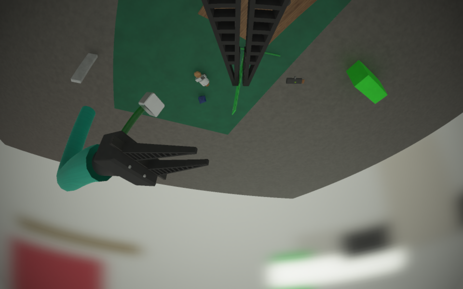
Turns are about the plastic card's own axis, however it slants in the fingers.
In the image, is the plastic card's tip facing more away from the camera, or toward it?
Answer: Away
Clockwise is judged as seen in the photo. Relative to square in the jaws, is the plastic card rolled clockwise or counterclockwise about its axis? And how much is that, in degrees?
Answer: Clockwise, 10°
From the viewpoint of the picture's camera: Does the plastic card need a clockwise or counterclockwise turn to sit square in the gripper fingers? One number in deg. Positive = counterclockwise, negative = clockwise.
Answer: 10
